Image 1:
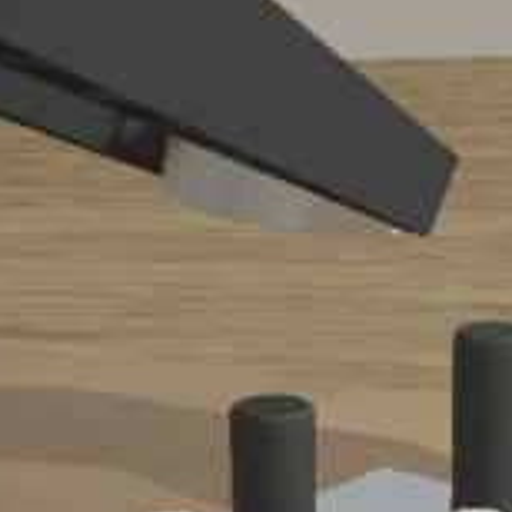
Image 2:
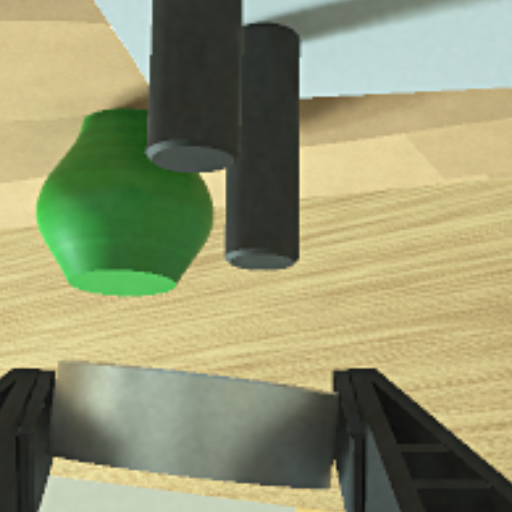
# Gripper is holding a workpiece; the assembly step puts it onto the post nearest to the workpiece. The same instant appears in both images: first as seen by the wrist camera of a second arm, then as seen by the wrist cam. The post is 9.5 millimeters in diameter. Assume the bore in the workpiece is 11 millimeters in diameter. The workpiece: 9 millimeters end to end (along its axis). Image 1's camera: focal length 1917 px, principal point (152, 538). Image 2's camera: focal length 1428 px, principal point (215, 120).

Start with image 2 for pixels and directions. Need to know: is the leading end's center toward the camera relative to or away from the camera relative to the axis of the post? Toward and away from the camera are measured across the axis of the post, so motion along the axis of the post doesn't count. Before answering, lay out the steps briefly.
Image 2: leading end at (199, 376), post at (192, 160)
Image 1: leading end at (288, 207), post at (271, 404)
Let g be the gap along the axis, d the offset away from image 2's camera, and s the offset to the right in image 2
s ≈ 1.2 mm
In image 2 it looks 21.3 mm out along the axis: 0.95 g + 0.32 d = 21.3
In image 1 it looks 2.3 mm across the axis (right is positive): 0.82 d - 0.58 s = 2.3
Solving: g = 21.2 mm, d = 3.7 mm
=> Away

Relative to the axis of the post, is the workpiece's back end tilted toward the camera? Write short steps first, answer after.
If it were straight, the workpiece would be seen about 80° from end-on
It's seen about 89° from end-on
Its back end leans 89 - 80 = 9° away from the camera, so its leading end points toward the camera
=> No

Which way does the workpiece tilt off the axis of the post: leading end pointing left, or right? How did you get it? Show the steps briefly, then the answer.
Leading end at (199, 376)
10 mm back along its center line: (186, 480)
If it were straight, that would be at (196, 480)
The difference has a component of 9.6 px left
At about 10.4 px/mm, that's 9.6 / 10.4 = 0.9 mm
Its back end leans asin(0.9 / 10) = 5° that way, so its leading end points right
=> Right
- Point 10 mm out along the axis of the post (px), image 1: (269, 316)
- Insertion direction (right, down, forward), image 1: [0.04, 0.94, 0.35]
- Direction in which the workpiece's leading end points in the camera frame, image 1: [-0.14, 0.93, 0.34]
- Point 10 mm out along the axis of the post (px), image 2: (190, 255)
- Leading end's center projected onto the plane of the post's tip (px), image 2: (204, 171)
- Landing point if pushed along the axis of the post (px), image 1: (291, 396)
